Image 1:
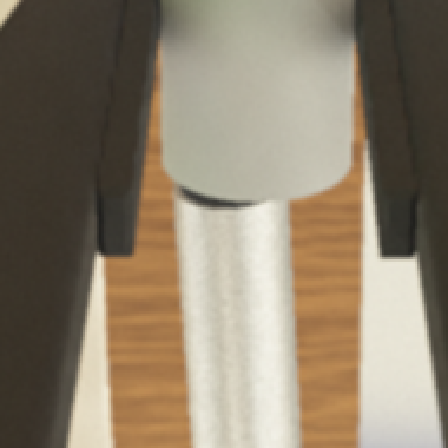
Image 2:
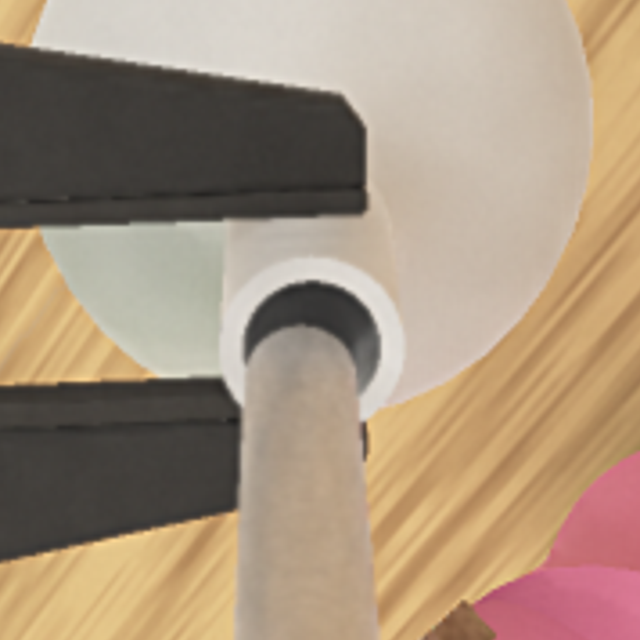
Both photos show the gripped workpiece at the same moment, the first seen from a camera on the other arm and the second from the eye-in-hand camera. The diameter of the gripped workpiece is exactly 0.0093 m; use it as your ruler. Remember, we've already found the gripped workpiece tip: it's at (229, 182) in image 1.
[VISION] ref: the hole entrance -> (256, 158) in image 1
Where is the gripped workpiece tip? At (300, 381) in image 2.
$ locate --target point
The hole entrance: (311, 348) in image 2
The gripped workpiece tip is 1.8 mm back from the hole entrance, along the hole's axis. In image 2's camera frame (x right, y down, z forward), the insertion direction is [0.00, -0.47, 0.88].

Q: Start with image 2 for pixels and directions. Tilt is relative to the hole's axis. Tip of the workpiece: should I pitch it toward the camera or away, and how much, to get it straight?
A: Toward, 3.3°

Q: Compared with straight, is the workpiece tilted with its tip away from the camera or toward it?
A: It's tilted with its tip away from the camera.

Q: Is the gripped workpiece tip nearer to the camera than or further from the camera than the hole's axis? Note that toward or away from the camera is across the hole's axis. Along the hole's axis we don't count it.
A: Further

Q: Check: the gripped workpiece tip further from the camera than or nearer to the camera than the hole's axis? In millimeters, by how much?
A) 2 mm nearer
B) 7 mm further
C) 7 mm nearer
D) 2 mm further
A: D
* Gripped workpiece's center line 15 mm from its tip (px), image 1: (240, 342)
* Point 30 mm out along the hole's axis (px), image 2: (315, 486)
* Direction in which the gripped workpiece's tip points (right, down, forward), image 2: [0.00, -0.42, 0.91]
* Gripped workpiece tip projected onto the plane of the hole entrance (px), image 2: (300, 374)
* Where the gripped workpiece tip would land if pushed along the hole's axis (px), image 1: (229, 163)
